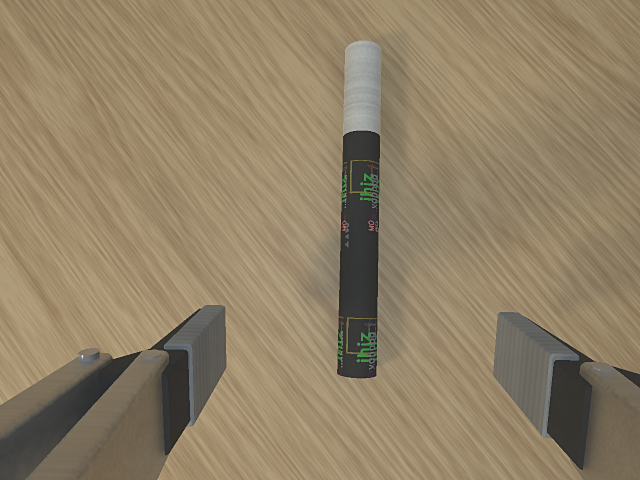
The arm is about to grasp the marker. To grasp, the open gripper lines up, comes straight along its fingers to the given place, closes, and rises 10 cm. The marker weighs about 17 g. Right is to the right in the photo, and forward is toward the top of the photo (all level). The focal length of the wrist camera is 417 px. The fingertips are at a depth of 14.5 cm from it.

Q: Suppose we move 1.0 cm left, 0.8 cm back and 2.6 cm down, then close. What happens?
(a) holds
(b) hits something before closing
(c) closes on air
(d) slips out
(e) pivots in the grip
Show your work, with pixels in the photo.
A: Open fingertips: (218, 351) and (447, 357)
Their height above the table: 1.0 cm
Way in: clear.
The fingers overlap it by 0.8 cm from their tips.
Width at the pads: 1.5 cm
Once gripped, the pads press on it about 10° from head-on.
Weight: about 17 g
Center of mass: (360, 204)
The pads can hold that.
Answer: a
